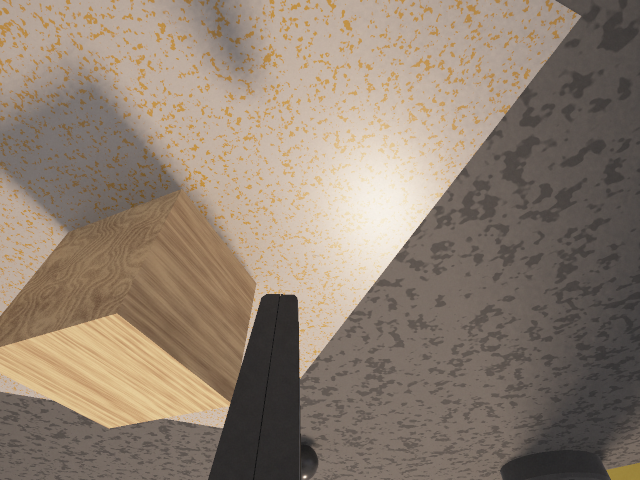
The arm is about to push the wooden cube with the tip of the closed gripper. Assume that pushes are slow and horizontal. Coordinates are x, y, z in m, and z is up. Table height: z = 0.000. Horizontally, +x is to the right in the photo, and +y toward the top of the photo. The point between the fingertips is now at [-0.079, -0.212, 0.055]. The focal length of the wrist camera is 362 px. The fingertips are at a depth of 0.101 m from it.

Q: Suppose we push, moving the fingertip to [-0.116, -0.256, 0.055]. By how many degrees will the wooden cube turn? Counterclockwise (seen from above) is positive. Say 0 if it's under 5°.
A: -19
